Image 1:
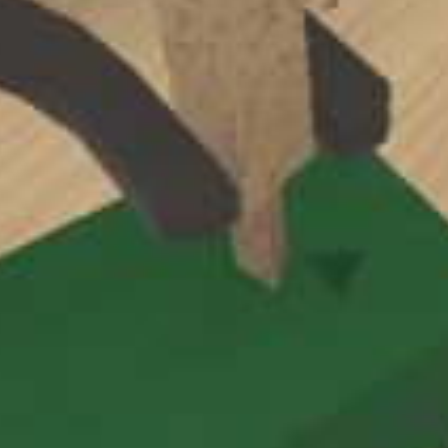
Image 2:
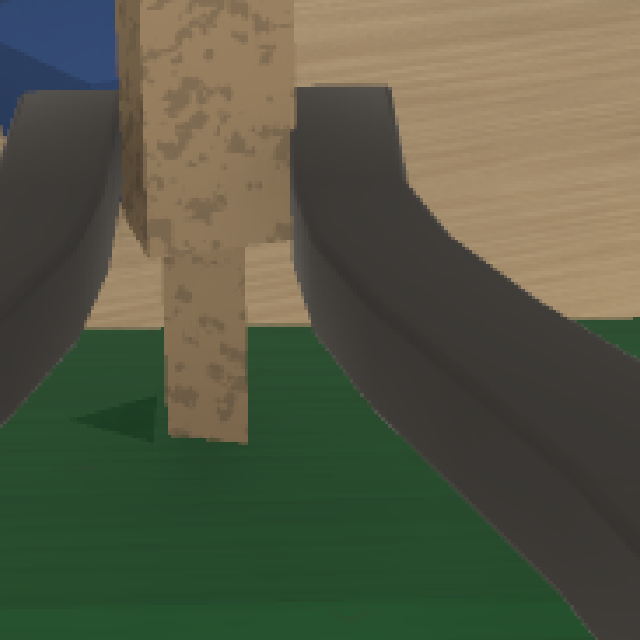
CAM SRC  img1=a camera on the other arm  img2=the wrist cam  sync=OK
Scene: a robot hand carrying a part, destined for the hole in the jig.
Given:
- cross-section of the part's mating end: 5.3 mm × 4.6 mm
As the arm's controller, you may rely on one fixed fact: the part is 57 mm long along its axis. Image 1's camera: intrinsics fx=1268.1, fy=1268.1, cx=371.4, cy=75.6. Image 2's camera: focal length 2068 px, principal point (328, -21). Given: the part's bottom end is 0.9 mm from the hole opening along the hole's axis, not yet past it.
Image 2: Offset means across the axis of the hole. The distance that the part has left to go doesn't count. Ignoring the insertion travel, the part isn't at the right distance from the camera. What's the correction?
Move it farther from the camera.

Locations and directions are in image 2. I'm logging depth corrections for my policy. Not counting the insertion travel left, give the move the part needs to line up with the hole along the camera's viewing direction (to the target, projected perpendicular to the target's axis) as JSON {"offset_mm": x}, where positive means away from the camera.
{"offset_mm": 3.6}

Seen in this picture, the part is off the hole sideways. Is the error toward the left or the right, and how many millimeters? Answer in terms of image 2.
Toward the right, 5.6 mm

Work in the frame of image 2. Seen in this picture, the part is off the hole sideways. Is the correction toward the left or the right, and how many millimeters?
Toward the left, 5.6 mm

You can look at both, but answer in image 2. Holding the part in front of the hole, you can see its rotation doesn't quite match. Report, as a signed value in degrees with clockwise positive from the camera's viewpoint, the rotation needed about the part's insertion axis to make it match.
+16 degrees

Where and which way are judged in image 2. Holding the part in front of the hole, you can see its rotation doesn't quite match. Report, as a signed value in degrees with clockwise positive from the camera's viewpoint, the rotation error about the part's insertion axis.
-16 degrees
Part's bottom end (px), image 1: (267, 268)
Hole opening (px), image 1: (336, 267)
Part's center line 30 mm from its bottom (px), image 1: (233, 26)
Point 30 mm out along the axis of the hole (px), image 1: (315, 27)
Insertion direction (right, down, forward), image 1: [0.04, 0.76, 0.65]
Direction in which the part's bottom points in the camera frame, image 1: [0.04, 0.76, 0.65]
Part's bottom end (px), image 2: (214, 428)
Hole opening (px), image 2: (126, 418)
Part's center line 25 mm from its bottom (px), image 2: (204, 59)
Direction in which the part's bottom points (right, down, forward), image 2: [0.01, 0.96, 0.28]
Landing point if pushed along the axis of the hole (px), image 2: (215, 441)
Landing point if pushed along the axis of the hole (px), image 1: (268, 274)
